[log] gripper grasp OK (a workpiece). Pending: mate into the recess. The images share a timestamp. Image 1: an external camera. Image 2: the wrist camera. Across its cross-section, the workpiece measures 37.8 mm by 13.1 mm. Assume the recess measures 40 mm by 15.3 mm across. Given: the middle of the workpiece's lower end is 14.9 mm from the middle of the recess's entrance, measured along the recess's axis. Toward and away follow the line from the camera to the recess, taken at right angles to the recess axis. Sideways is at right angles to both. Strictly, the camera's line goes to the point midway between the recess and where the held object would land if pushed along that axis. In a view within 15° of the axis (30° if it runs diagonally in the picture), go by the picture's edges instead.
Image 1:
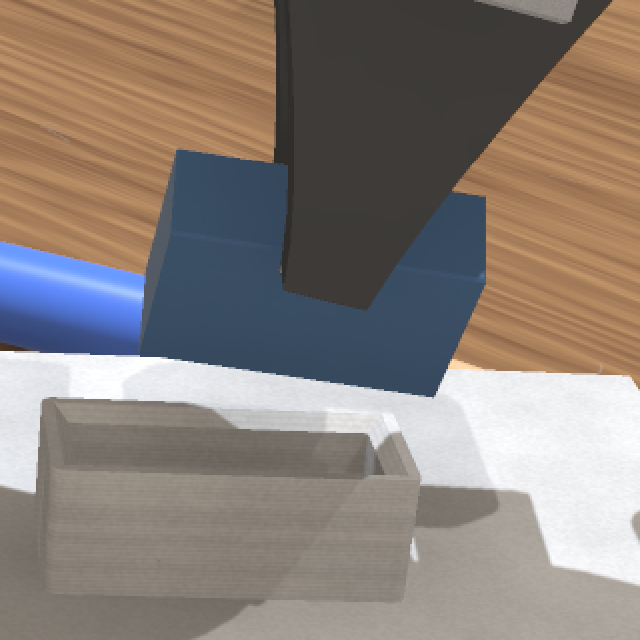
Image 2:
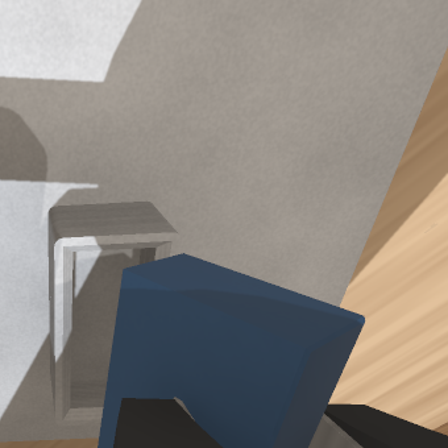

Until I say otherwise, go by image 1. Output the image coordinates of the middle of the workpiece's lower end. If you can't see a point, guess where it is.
[289, 335]
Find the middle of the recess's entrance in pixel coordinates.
[228, 438]
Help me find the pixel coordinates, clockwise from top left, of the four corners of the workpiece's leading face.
[148, 275], [431, 318], [430, 396], [141, 353]
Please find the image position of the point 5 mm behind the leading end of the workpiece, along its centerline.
[297, 312]
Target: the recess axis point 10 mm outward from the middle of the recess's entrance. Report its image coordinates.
[236, 366]
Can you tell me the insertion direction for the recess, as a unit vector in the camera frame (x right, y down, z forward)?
[-0.09, 0.87, 0.48]
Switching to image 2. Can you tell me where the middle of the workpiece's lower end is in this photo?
[134, 366]
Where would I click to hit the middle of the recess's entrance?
[109, 343]
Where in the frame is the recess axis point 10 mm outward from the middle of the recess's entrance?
[119, 375]
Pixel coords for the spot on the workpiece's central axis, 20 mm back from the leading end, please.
[246, 439]
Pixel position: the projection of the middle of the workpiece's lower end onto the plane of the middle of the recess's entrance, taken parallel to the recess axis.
[116, 318]
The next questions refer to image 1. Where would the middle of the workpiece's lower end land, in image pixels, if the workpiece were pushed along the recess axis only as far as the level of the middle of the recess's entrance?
[276, 442]
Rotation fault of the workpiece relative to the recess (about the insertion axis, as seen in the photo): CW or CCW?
CW
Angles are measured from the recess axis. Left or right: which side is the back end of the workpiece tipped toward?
Right
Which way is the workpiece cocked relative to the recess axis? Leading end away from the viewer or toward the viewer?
Away
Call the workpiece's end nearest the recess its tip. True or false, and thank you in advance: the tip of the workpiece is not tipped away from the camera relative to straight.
False
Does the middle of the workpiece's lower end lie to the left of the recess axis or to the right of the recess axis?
Right
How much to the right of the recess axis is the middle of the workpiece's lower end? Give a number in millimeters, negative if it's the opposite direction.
6
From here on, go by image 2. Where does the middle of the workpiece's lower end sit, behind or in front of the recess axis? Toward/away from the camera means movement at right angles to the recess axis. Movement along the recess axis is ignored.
In front
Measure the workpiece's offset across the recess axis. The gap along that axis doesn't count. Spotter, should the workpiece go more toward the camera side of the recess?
No
